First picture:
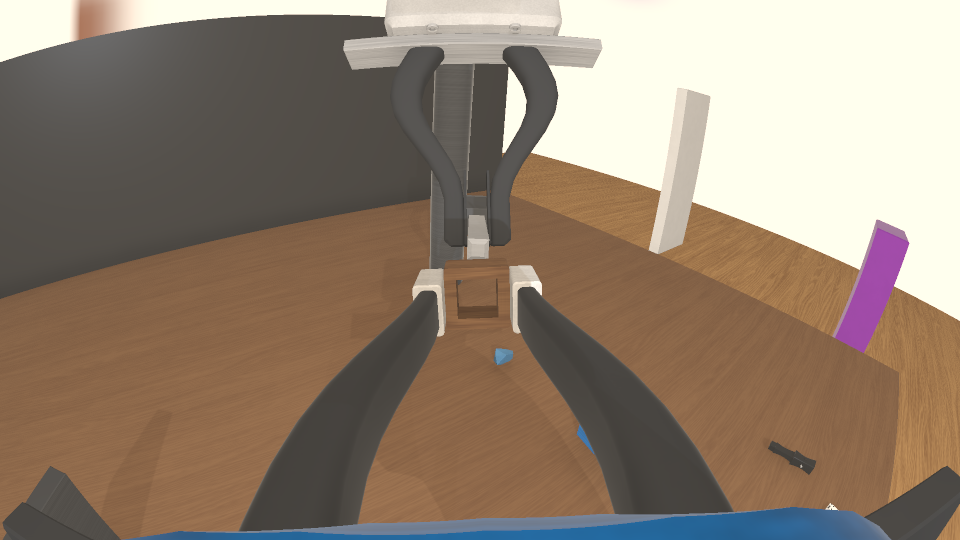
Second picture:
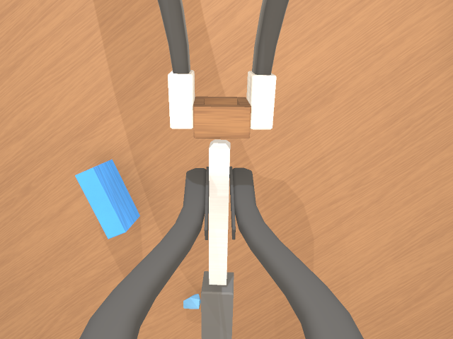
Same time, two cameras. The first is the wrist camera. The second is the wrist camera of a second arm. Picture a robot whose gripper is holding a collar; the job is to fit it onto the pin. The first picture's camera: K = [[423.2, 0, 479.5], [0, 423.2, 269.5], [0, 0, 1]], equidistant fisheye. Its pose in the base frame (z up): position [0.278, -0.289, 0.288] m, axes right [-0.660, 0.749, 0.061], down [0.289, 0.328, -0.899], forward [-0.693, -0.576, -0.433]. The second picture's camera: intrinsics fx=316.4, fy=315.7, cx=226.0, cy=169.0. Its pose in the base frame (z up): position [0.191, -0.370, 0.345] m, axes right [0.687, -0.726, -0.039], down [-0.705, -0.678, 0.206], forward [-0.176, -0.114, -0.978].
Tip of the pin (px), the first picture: (478, 250)
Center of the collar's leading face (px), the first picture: (477, 288)
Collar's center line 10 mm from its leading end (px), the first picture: (477, 297)
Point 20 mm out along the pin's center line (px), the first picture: (478, 265)
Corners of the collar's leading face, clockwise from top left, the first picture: (445, 260), (506, 257), (507, 314), (448, 317)
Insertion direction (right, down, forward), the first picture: [-0.02, -0.26, 0.97]
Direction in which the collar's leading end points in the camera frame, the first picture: [-0.02, -0.26, 0.97]
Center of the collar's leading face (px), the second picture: (221, 130)
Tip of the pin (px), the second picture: (219, 141)
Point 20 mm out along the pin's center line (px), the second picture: (220, 84)
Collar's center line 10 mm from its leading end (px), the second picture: (221, 106)
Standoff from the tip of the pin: 0.2 mm
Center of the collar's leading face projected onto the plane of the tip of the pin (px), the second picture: (221, 131)
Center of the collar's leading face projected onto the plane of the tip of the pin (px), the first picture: (477, 288)

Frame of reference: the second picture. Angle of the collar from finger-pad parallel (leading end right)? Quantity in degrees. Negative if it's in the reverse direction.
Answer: 0

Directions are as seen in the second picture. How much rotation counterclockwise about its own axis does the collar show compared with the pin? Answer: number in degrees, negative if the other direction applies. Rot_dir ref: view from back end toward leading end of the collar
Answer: 5

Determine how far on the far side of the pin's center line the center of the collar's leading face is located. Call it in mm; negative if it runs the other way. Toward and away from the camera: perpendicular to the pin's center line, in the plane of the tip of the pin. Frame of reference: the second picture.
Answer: 13.4

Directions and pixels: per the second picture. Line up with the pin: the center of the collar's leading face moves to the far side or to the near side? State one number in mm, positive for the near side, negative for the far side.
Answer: 13.4

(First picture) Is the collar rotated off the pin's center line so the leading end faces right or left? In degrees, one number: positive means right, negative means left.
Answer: 0
